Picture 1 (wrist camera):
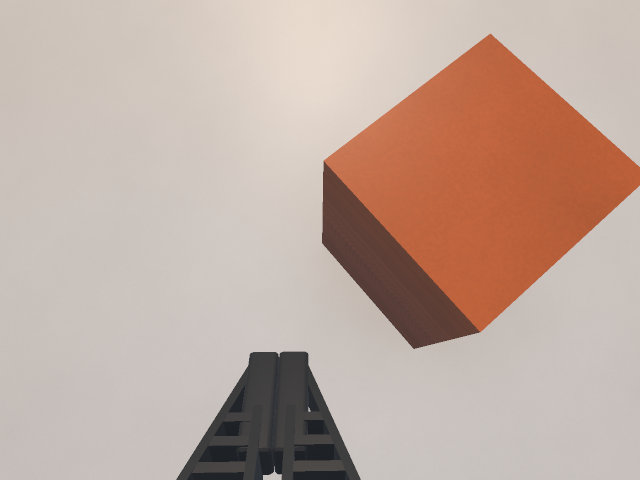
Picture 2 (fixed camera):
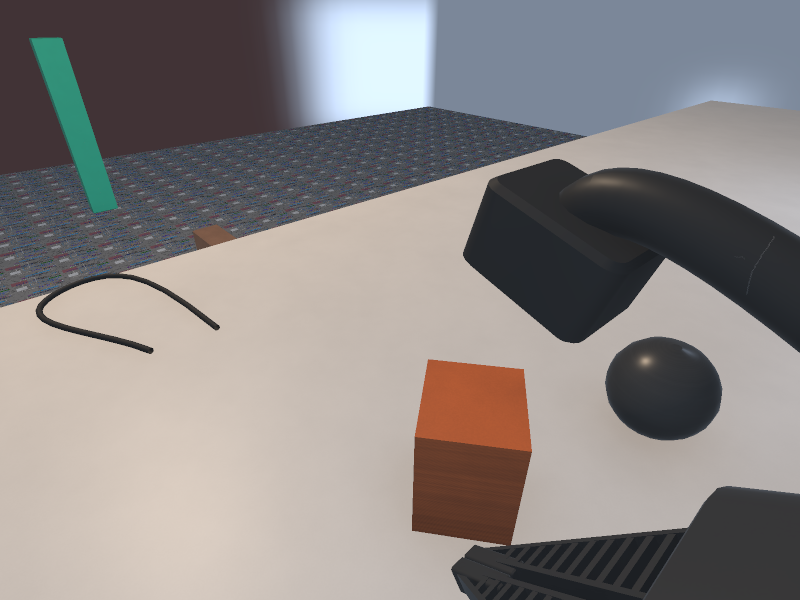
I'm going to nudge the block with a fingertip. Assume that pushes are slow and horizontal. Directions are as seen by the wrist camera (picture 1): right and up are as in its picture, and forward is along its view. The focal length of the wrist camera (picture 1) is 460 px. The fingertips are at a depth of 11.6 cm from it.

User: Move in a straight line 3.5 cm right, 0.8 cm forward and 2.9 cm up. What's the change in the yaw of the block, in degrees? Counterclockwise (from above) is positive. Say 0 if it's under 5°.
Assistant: 0

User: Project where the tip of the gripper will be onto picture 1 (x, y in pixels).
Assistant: (411, 247)

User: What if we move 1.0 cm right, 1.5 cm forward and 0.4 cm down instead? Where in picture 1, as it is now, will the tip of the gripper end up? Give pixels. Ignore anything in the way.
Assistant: (319, 363)
